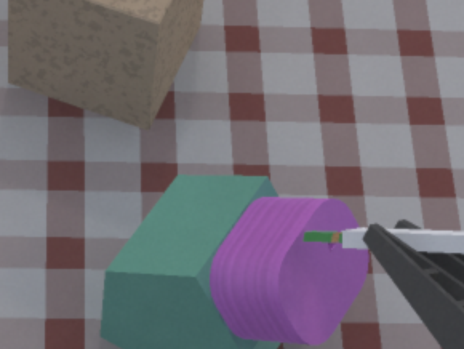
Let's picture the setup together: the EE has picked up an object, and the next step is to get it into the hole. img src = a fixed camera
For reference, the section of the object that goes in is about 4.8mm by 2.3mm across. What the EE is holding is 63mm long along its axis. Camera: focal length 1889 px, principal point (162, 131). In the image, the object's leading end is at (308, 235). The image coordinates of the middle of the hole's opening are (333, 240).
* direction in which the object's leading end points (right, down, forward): [-0.74, 0.00, 0.67]

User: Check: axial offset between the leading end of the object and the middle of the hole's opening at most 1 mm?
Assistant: no
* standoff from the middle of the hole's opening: 2.9 mm
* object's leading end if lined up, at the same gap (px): (342, 240)
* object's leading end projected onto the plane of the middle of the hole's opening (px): (299, 235)

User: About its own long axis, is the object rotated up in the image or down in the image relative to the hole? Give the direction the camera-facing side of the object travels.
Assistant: up

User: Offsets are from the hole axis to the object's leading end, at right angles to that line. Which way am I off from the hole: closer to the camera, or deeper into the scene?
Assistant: Closer to the camera.

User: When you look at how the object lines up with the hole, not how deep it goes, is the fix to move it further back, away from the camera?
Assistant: Yes
